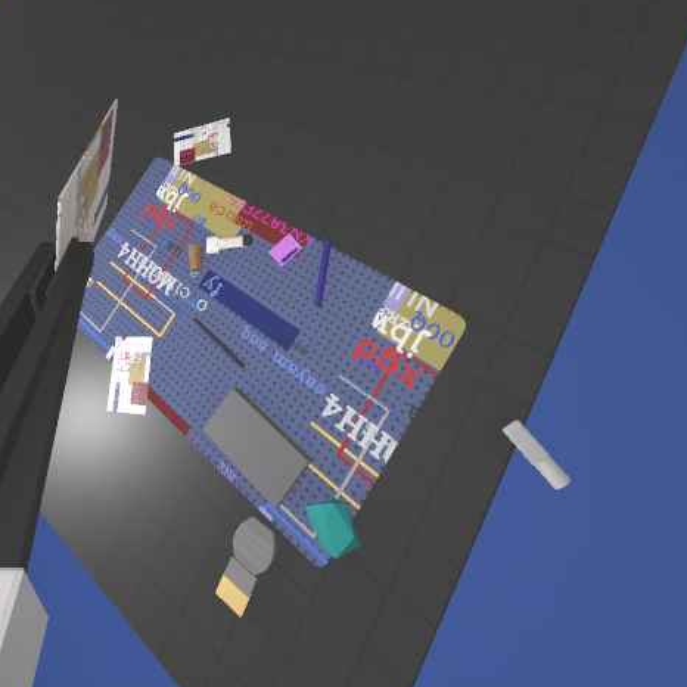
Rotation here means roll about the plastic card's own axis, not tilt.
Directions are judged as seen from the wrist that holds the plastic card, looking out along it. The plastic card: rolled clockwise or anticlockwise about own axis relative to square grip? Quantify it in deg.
clockwise, 12°
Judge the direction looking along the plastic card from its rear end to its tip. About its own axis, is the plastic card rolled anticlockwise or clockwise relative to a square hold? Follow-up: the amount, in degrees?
clockwise, 12°
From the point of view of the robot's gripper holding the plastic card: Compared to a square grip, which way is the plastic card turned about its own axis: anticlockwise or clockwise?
clockwise
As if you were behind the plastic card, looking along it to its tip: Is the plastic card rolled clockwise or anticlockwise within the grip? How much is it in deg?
clockwise, 12°
